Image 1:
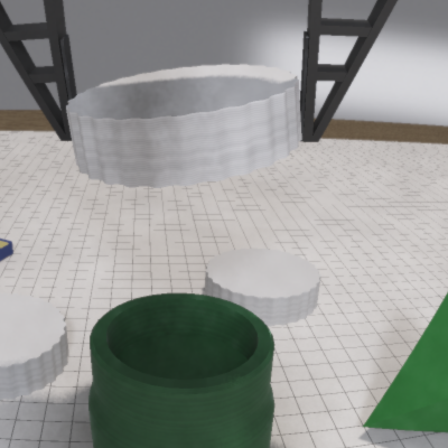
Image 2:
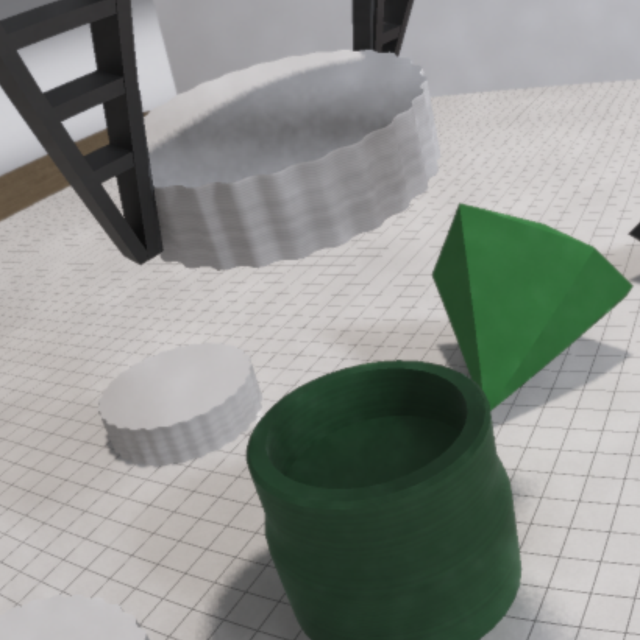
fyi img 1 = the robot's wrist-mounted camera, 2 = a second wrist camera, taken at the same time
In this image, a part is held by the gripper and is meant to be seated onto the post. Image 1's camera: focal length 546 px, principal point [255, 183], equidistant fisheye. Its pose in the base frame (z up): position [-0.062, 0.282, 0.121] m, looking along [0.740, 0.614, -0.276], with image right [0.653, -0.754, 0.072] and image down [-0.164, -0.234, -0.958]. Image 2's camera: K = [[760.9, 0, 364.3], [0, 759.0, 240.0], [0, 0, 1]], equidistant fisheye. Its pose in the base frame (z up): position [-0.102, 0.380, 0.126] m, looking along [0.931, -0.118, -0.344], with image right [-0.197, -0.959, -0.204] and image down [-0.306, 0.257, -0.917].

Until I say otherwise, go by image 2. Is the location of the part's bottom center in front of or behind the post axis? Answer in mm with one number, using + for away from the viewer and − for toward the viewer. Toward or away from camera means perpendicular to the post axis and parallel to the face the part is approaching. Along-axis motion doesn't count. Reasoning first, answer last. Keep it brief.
Image 2: bottom at [285, 180], post at [365, 422]
Image 1: bottom at [188, 143], post at [182, 334]
Let g be the gap along the axis, d the offset away from image 2's camera, and s the offset to the right in image 2
s ≈ -3.2 mm
In image 2 it looks 42.6 mm out along the axis: 0.83 g + 0.55 d + 0.01 s = 42.6
In image 1 it looks 0.1 mm across the axis (right is positive): 0.77 d + 0.64 s = 0.1
Solving: g = 49.5 mm, d = 2.8 mm
Answer: 2.8

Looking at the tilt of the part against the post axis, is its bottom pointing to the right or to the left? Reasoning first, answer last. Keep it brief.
Bottom at [285, 180]
10 mm back along its center line: [270, 127]
If it were straight, that would be at [272, 124]
The difference has a component of 1.9 px to the left
At about 6.02 px/mm, that's 1.9 / 6.02 = 0.3 mm
Its back end leans asin(0.3 / 10) = 2° that way, so its bottom points to the right
Answer: Right

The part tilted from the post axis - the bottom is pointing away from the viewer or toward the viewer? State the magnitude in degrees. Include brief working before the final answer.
If it were straight, the part would be seen about 76° from end-on
It's seen about 65° from end-on
Its back end leans 76 - 65 = 11° toward the viewer, so its bottom points away from the viewer
Answer: 11° away

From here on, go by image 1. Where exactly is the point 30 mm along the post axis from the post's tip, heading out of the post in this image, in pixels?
[184, 226]

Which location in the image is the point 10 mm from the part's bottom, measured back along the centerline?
[183, 102]

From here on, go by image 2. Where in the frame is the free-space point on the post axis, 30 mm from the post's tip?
[330, 283]

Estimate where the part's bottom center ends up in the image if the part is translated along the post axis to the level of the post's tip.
[347, 419]

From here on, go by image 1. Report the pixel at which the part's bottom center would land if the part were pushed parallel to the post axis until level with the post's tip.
[182, 325]

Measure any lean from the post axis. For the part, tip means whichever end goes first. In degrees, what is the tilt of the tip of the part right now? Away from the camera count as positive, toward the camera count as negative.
+5°

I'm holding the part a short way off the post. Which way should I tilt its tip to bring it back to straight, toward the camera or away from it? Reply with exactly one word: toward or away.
toward
